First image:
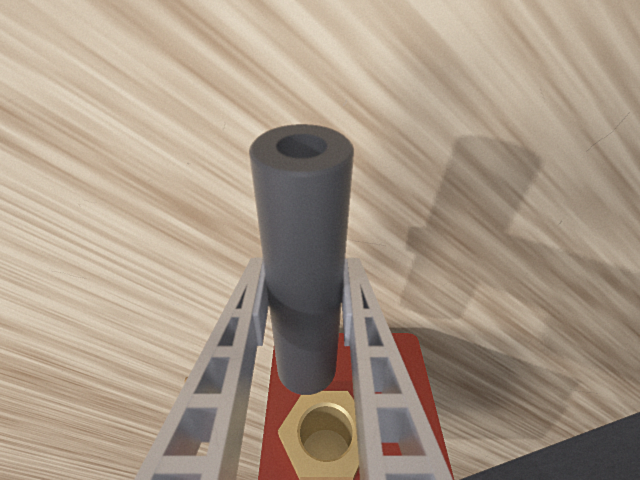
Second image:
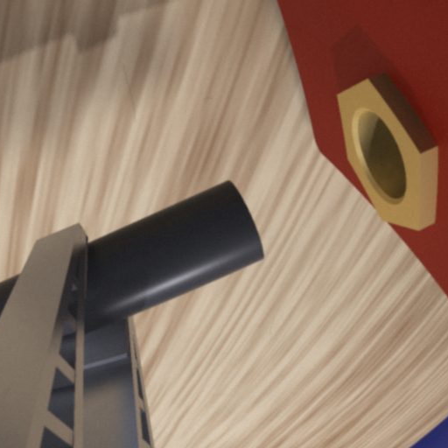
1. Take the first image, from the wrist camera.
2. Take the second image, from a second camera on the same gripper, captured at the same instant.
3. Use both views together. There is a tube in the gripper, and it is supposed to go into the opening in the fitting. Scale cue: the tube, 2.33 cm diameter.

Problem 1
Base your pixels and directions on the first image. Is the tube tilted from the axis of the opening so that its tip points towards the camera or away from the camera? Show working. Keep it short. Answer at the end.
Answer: If it were straight, the tube would be seen about 33° from end-on
It's seen about 29° from end-on
Its back end leans 33 - 29 = 4° towards the camera, so its tip points away from the camera
So: Away

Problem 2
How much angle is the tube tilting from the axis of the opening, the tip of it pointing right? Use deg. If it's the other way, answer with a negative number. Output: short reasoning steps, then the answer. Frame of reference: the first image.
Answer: Tip at (306, 366)
50 mm back along its center line: (304, 283)
If it were straight, that would be at (303, 273)
The difference has a component of 1.8 px right
At about 3.23 px/mm, that's 1.8 / 3.23 = 0.6 mm
Its back end leans asin(0.6 / 50) = 1° that way, so its tip points left
So: -1

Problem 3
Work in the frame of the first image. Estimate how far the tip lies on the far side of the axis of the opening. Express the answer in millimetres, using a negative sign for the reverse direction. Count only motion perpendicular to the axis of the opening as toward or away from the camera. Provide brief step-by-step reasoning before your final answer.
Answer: The first image: tip at (306, 366), opening at (326, 430)
The second image: tip at (245, 219), opening at (377, 156)
Let g be the gap along the axis, d the offset away from the first image's camera, and s the offset to the right in the first image
s ≈ -7.9 mm
In the first image it looks 22.3 mm out along the axis: 0.42 g + 0.91 d + 0.05 s = 22.3
In the second image it looks 39.1 mm out along the axis: 0.9 g + 0.35 d - 0.26 s = 39.1
Solving: g = 38.3 mm, d = 7.2 mm
So: 7.2

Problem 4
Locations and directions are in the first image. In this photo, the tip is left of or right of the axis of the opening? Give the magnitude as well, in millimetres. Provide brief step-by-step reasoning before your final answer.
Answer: Tip at (306, 366), opening at (326, 430)
Gap along the axis ≈ 38.3 mm
Pushed straight in, it lands at (308, 414)
Its miss has a component of 17.4 px left
Scale that way ≈ 2.2 px/mm
Offset = 17.4 / 2.2 = 7.9 mm
So: Left, 7.9 mm
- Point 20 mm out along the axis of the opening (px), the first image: (326, 407)
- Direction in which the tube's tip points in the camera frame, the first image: [-0.01, 0.74, 0.67]
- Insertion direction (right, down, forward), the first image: [0.00, 0.79, 0.61]
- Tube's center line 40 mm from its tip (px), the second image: (110, 278)
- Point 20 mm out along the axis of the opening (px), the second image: (312, 184)
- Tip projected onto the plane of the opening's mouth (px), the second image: (366, 169)

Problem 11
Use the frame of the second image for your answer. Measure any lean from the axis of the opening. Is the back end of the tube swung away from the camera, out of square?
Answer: No

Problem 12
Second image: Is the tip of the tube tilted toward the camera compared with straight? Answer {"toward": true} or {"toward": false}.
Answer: {"toward": false}
